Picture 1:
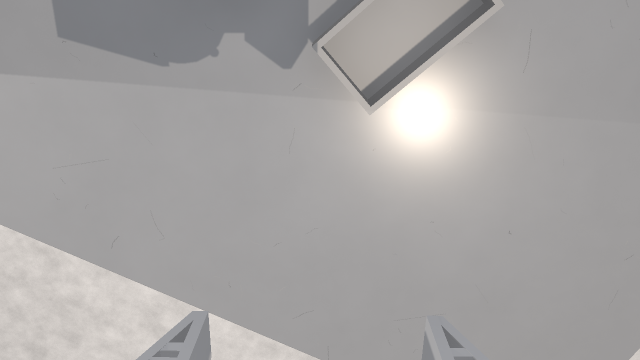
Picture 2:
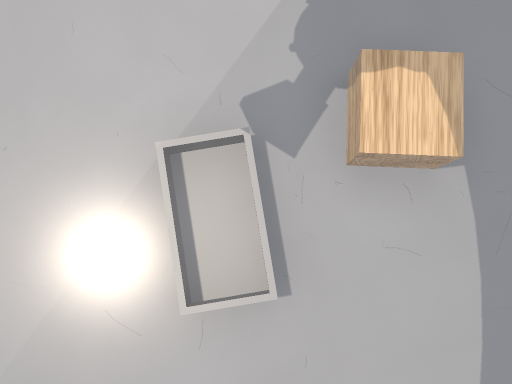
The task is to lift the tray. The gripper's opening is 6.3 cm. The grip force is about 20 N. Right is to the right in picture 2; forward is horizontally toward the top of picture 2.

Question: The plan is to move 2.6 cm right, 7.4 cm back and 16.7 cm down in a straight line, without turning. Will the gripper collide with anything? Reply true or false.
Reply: false
